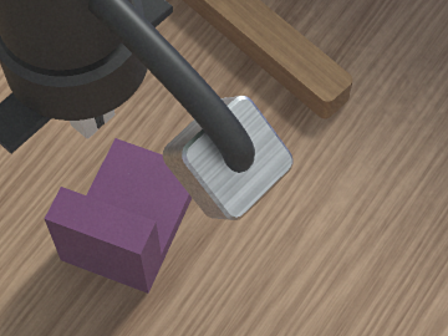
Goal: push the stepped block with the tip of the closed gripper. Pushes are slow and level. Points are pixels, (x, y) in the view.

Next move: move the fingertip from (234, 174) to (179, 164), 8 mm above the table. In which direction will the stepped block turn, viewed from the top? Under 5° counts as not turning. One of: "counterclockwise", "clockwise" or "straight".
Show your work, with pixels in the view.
In the view, it goes mostly left.
The center of mass is at (118, 225). Projected to the push's height, it's at (121, 234).
The push's line passes above the center of mass.
Pushing left, above the center of mass, turns it counterclockwise.
Answer: counterclockwise
